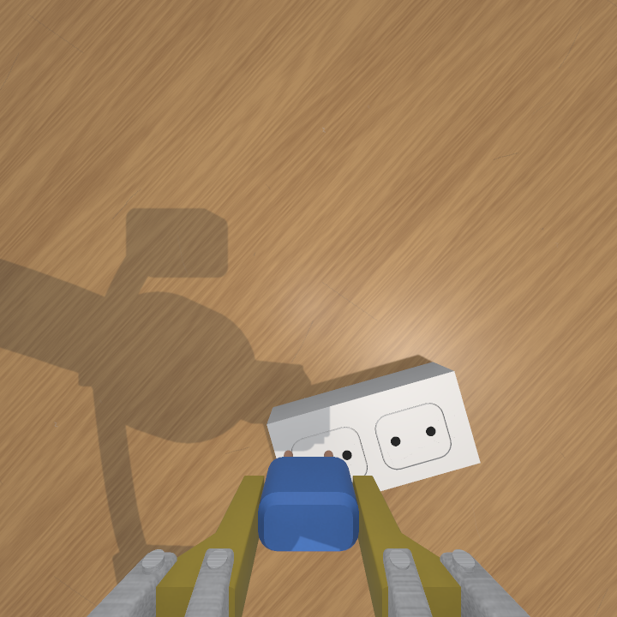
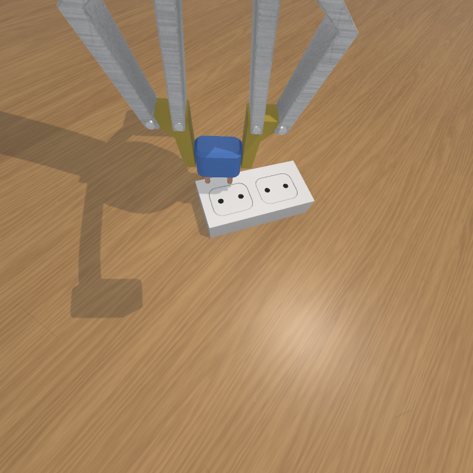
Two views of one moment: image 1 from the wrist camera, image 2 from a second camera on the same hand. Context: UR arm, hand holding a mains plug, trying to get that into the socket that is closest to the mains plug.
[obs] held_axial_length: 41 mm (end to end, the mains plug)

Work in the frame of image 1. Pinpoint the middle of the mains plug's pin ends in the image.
[308, 454]

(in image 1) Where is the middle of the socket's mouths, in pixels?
[329, 460]

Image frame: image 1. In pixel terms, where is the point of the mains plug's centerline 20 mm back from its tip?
[308, 483]

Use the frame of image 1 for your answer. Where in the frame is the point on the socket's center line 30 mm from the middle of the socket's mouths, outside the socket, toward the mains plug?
[335, 504]

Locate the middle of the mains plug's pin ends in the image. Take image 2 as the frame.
[218, 182]

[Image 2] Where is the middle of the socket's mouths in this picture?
[230, 198]

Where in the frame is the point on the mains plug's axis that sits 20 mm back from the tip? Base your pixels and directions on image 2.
[218, 165]

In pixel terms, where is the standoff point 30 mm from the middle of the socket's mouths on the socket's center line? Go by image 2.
[233, 177]

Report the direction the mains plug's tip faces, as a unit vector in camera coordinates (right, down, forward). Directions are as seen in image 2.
[-0.08, 0.37, 0.93]

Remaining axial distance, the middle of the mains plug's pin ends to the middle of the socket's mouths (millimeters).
11 mm

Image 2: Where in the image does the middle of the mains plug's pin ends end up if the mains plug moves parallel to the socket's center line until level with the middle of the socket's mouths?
[218, 189]

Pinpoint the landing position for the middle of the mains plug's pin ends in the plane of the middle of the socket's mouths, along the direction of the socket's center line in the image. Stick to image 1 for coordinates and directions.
[308, 442]

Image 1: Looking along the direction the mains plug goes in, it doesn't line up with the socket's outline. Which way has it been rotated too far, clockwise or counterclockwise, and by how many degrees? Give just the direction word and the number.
clockwise 15.9

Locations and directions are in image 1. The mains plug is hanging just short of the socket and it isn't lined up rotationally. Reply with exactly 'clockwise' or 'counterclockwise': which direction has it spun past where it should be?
clockwise

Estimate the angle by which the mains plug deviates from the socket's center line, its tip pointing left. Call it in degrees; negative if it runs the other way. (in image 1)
0.0

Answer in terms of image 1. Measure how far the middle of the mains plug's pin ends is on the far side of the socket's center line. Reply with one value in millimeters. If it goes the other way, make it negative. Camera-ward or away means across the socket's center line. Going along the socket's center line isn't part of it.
-10

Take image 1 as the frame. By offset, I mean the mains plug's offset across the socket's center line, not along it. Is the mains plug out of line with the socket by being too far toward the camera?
Yes

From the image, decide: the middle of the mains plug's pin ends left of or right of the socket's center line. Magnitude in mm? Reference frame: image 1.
10 mm left

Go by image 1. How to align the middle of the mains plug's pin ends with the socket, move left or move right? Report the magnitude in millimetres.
10 mm right

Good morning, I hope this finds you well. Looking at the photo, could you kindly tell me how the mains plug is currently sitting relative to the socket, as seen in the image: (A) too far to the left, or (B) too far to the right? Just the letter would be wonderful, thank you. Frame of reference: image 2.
A

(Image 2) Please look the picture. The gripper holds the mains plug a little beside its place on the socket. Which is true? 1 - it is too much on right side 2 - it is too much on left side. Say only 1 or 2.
2
